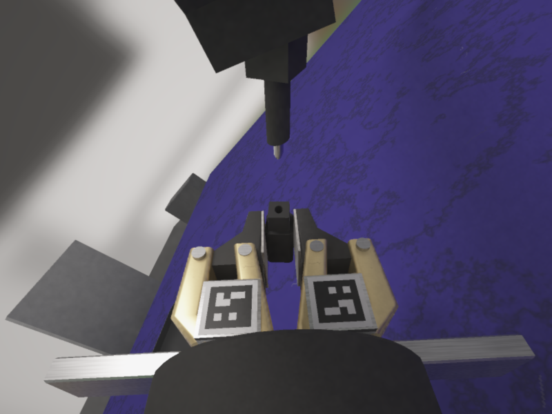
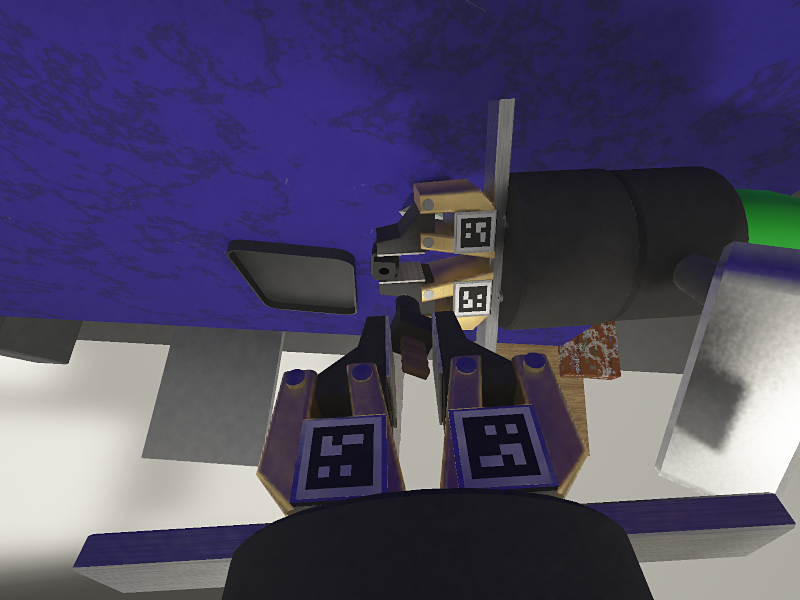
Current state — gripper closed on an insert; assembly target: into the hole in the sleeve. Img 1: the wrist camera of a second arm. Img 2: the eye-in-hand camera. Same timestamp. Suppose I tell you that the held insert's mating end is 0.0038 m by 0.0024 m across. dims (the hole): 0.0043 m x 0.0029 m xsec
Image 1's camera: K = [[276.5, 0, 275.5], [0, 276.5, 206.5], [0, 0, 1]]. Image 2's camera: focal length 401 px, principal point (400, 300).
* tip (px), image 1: (278, 157)
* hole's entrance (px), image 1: (278, 209)
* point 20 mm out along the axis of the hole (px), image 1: (276, 163)
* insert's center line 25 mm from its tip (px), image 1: (277, 61)
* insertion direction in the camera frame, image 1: [0.04, 0.76, 0.65]
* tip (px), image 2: (406, 296)
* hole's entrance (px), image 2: (384, 271)
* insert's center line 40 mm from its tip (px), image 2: (414, 357)
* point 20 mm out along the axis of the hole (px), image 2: (382, 290)
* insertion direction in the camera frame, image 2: [0.00, -0.42, 0.91]
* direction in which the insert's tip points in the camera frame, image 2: [-0.04, -0.40, 0.91]
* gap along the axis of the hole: 27.3 mm
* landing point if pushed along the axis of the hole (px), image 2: (405, 269)
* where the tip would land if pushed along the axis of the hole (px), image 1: (281, 225)
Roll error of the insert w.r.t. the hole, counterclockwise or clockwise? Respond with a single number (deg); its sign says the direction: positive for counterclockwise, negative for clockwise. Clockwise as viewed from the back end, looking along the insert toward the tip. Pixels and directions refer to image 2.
-21
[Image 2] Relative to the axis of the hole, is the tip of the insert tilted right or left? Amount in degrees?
left, 2 deg
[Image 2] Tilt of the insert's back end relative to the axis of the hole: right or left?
right
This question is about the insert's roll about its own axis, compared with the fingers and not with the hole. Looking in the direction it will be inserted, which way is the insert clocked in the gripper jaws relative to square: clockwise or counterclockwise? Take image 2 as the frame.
Clockwise
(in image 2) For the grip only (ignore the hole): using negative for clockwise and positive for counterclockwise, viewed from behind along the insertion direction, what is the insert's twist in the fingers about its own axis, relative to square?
-28°
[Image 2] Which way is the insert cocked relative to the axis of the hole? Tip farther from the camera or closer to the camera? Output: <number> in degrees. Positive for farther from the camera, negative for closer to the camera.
1
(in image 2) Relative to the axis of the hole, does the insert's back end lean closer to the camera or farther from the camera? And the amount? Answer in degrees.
closer, 1 deg
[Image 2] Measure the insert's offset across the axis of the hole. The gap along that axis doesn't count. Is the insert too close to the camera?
Yes.
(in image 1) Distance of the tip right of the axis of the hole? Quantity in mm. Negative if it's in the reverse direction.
0.7
